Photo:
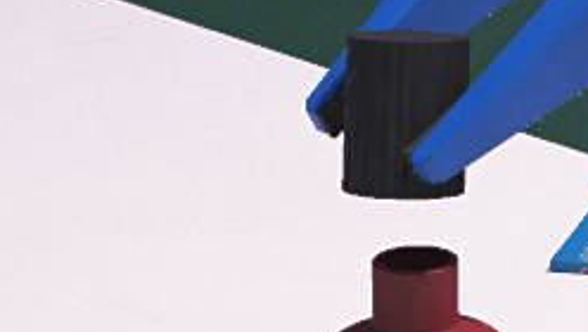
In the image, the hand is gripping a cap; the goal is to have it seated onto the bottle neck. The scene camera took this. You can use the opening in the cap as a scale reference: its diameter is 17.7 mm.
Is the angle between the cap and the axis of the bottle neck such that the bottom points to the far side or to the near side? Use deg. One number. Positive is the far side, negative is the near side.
-10
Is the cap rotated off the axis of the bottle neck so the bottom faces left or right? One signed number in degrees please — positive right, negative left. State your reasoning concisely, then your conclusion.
Bottom at (403, 191)
30 mm back along its center line: (408, 36)
If it were straight, that would be at (401, 41)
The difference has a component of 7.3 px right
At about 5.33 px/mm, that's 7.3 / 5.33 = 1.4 mm
Its tail end leans asin(1.4 / 30) = 3° that way, so its bottom points left
=> -3
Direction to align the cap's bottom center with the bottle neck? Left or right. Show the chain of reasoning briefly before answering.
Bottom at (403, 191), bottle neck at (415, 258)
Gap along the axis ≈ 13.5 mm
Pushed straight on, it lands at (404, 257)
Its miss has a component of 10.8 px left
Scale that way ≈ 5.26 px/mm
Offset = 10.8 / 5.26 = 2.1 mm
=> right
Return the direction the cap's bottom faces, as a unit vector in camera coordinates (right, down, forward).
[-0.05, 1.00, 0.06]
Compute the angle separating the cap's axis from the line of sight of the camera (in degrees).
82
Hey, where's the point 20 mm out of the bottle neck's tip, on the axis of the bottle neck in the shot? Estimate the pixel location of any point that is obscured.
(414, 160)
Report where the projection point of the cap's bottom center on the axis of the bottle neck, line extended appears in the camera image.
(414, 192)
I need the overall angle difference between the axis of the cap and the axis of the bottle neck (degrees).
10
